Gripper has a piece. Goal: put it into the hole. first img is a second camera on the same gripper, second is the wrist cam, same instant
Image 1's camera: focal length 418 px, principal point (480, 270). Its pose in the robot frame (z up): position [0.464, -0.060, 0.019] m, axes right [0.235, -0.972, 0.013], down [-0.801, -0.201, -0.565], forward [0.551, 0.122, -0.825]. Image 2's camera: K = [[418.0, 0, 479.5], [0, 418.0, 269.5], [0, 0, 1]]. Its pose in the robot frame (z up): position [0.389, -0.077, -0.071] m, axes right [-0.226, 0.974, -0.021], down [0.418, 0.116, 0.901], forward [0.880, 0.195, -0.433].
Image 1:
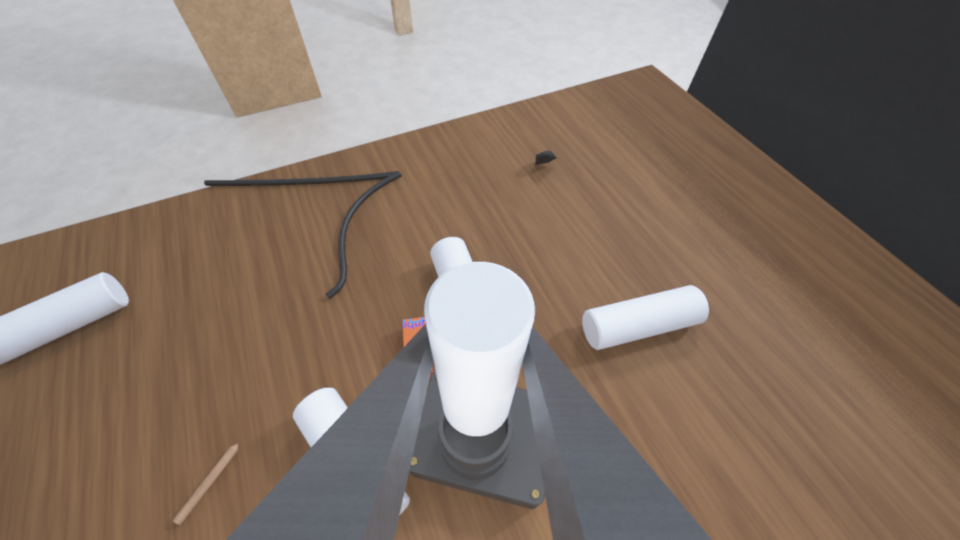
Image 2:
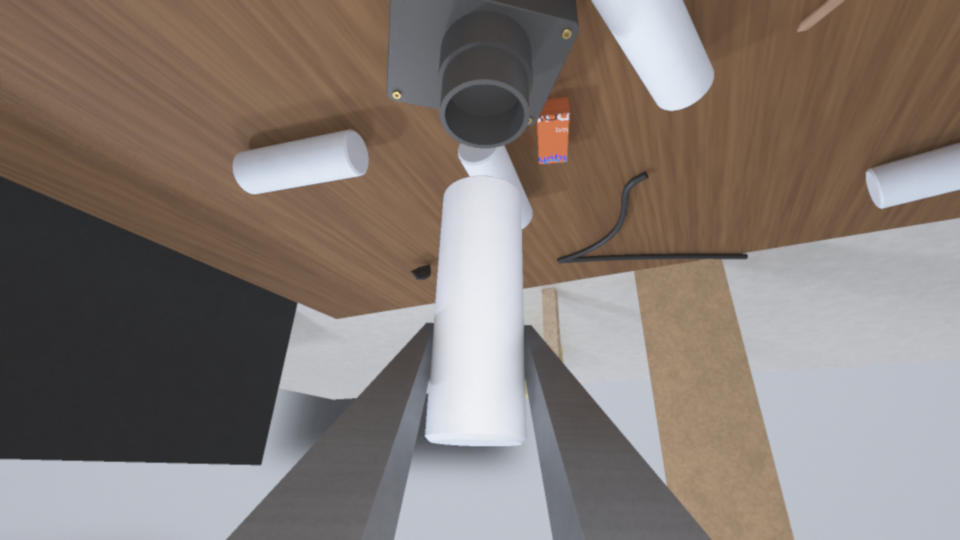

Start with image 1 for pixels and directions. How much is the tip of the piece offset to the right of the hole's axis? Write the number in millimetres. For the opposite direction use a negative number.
0

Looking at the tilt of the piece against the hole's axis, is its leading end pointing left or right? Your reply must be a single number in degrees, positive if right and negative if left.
0

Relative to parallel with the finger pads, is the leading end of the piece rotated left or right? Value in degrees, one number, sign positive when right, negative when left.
0

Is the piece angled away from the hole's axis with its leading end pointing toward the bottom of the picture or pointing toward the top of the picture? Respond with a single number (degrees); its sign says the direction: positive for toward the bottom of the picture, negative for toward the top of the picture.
-1

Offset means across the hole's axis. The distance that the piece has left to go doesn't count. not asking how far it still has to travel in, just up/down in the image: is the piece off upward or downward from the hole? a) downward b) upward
a

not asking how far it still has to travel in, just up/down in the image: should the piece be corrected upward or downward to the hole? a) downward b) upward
b

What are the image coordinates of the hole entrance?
(475, 423)

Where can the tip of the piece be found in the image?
(476, 401)

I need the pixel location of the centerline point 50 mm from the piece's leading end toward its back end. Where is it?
(477, 358)

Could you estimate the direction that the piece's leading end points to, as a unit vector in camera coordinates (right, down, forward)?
[-0.02, 0.56, 0.83]

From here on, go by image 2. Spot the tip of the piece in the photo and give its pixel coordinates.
(482, 197)

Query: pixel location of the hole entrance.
(484, 117)

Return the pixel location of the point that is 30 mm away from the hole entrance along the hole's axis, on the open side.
(483, 172)

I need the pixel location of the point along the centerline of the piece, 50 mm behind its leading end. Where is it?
(478, 320)

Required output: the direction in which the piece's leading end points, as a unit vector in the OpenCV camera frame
[0.02, -0.90, 0.44]

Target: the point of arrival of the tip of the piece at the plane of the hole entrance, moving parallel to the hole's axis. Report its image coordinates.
(484, 114)

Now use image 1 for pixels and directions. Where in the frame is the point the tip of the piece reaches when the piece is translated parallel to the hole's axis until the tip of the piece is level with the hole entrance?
(475, 426)
